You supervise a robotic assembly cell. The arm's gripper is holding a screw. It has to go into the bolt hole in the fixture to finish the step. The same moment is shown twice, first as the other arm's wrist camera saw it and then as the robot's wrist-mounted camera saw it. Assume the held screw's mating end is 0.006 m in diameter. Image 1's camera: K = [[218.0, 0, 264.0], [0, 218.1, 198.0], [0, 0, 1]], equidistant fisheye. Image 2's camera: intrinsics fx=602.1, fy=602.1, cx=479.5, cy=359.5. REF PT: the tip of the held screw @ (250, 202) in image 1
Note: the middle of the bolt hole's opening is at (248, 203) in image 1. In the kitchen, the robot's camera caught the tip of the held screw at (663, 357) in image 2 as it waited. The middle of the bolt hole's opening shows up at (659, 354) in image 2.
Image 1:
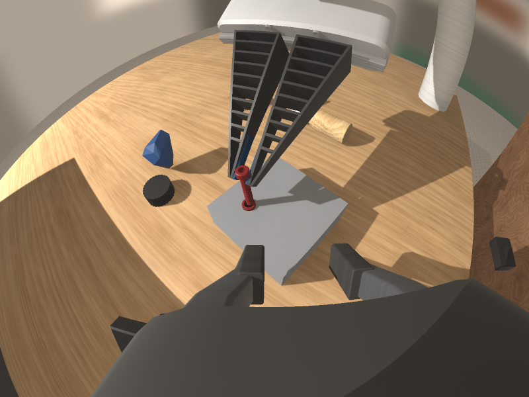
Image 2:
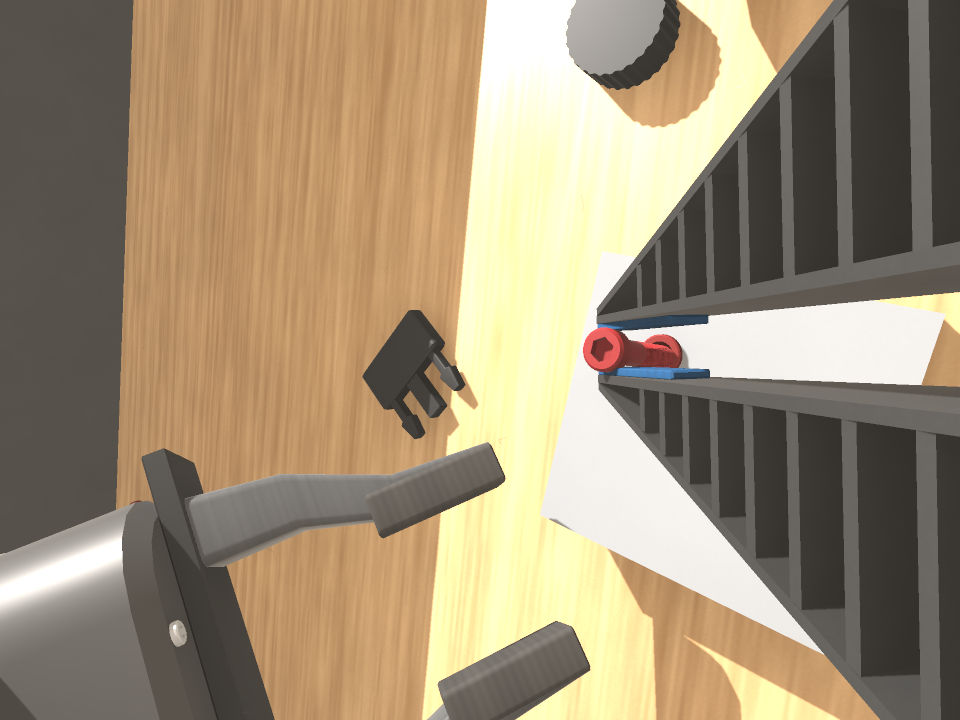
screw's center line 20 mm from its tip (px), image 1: (245, 184)
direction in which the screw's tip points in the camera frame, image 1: [0.10, 0.58, 0.81]
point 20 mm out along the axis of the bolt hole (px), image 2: (628, 356)
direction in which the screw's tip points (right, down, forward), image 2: [0.61, 0.04, 0.79]
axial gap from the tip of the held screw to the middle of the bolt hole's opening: 0.8 mm
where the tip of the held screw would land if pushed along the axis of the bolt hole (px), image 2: (664, 357)
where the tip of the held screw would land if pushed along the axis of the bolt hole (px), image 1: (250, 202)
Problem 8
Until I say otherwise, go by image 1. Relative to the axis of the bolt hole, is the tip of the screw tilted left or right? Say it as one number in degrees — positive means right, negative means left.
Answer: 4
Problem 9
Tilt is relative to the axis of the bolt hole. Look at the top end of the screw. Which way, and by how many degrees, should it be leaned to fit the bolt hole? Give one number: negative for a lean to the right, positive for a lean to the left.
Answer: -4°
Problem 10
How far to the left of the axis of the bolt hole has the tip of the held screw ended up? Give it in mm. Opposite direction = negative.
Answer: -1.3
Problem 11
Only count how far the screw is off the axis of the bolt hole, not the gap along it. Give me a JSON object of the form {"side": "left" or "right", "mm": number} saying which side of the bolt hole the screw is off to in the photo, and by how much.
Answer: {"side": "right", "mm": 1.3}
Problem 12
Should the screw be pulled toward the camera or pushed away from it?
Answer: pulled
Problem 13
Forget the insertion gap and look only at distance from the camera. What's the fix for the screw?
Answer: Move it toward the camera.
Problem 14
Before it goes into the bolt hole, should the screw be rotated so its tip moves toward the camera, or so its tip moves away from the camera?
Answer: It should be rotated so its tip moves away from the camera.
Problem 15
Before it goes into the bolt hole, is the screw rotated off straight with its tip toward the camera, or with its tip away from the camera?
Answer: It's rotated with its tip toward the camera.
